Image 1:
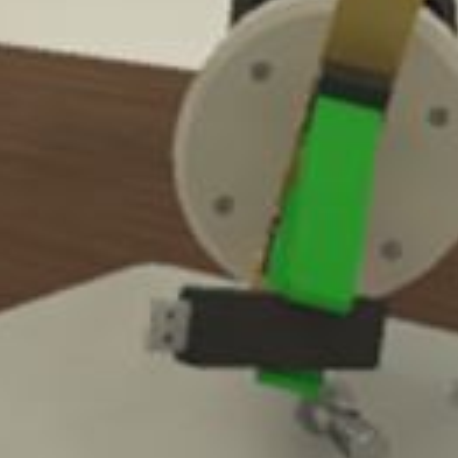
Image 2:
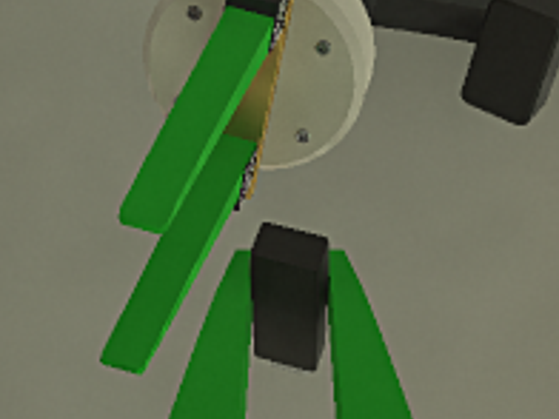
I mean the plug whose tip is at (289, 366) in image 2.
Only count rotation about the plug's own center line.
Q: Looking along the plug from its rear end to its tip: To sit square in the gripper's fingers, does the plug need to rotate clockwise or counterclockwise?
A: Counterclockwise
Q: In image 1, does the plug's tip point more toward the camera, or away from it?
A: Toward
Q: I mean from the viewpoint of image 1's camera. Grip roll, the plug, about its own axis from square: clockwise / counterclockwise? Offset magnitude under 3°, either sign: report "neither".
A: Counterclockwise
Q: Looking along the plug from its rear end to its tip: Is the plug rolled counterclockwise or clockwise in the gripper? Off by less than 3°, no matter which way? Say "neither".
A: Clockwise
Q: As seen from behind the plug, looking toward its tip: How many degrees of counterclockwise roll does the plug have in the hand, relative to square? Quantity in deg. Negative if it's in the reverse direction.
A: -17.3
